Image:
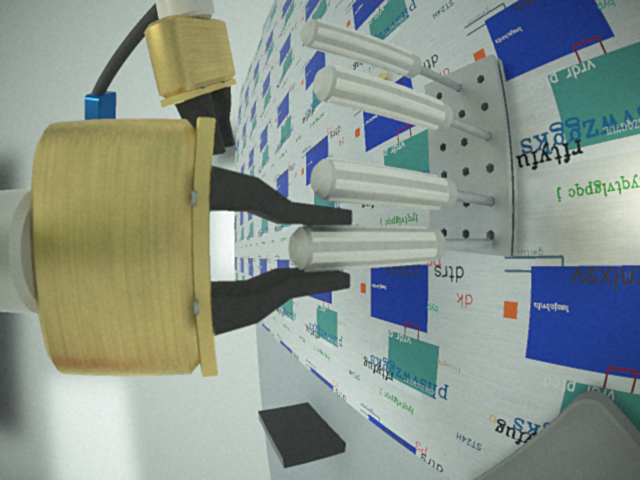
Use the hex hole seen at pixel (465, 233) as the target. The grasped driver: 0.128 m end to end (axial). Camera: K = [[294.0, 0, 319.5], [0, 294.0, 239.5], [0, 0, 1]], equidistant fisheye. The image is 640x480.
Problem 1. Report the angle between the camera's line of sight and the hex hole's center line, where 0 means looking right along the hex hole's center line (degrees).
37°
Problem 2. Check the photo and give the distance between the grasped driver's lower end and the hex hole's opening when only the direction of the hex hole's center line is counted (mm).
1.9 mm
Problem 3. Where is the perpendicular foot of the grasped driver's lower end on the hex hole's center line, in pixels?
(464, 233)
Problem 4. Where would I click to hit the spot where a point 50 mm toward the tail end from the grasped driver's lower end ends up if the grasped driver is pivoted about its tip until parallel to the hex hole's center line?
(437, 244)
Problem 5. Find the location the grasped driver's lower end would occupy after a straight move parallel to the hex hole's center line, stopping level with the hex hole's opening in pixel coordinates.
(490, 243)
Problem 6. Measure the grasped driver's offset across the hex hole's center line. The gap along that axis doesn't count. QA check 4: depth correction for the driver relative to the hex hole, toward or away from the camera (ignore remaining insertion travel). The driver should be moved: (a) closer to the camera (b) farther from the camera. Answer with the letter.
b
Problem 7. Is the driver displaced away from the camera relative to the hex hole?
No
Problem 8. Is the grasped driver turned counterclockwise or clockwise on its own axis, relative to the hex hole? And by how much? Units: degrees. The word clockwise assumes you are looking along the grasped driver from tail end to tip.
Unclear from this view: somewhere between 28° clockwise and 6° counterclockwise. I'd look again from closer, or from another side.
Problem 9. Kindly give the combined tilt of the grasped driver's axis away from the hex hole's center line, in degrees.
1°
